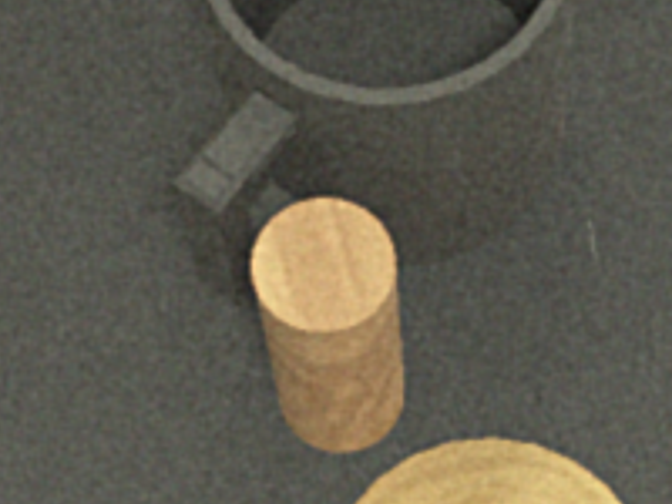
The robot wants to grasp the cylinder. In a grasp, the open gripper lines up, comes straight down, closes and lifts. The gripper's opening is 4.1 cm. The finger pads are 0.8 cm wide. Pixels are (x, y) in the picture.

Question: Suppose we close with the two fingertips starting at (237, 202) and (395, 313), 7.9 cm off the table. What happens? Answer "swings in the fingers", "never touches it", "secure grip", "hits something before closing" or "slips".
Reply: never touches it
